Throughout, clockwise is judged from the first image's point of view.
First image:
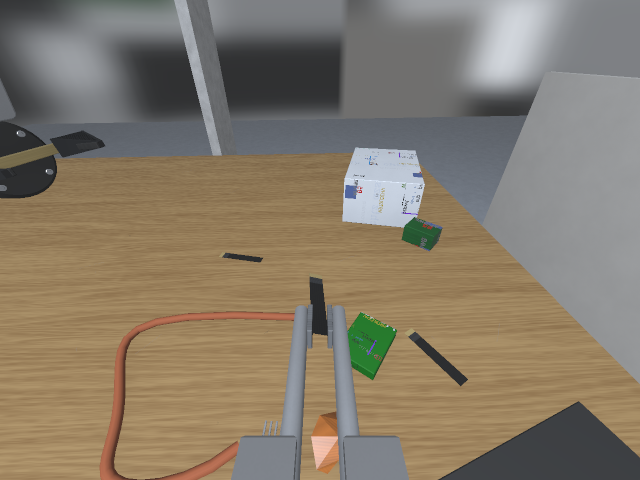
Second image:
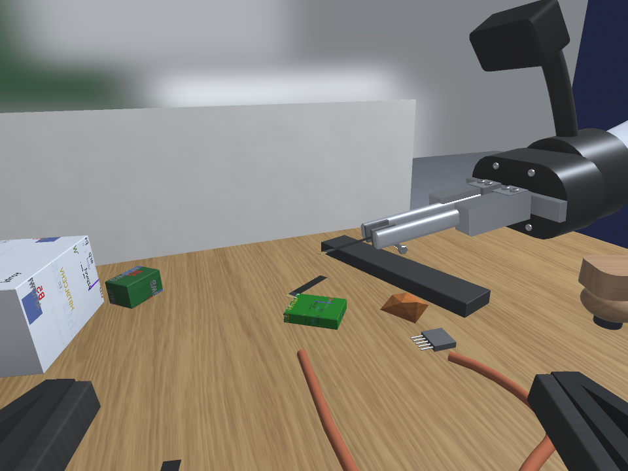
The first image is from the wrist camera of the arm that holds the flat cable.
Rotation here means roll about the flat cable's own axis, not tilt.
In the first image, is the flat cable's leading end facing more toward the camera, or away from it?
away
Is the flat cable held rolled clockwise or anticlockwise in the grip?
clockwise
